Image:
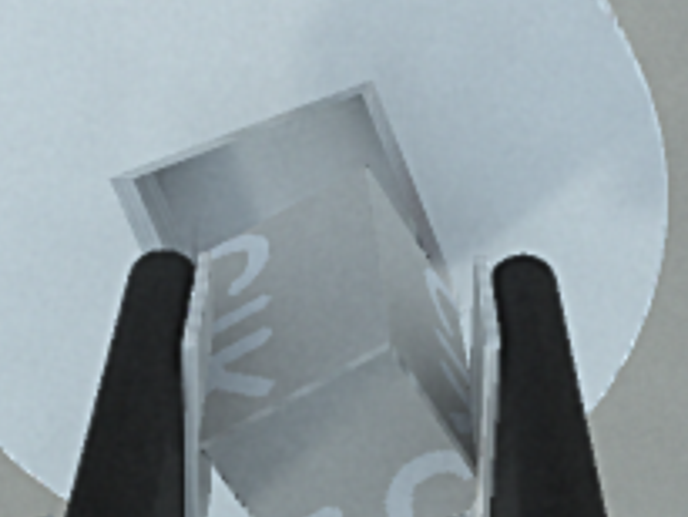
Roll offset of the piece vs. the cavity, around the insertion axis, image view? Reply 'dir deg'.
ccw 9
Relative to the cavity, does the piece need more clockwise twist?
Yes.
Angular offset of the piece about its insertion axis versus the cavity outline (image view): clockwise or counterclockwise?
counterclockwise
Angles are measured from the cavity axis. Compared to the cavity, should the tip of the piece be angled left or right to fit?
Right.
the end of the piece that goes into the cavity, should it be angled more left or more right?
right
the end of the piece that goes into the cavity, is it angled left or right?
left
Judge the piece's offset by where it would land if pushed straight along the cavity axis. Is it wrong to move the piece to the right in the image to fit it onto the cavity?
Yes
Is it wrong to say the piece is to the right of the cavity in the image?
No
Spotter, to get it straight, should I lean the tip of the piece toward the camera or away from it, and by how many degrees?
Away from the camera, 5°
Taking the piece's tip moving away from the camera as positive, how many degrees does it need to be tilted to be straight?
5°
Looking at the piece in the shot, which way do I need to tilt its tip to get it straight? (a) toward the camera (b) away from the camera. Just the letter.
b
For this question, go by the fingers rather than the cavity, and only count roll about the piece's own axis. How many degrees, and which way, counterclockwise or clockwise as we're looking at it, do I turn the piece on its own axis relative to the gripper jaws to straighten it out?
31 degrees clockwise
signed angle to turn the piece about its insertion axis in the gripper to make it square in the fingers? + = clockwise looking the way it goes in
+31°
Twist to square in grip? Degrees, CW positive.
+31°
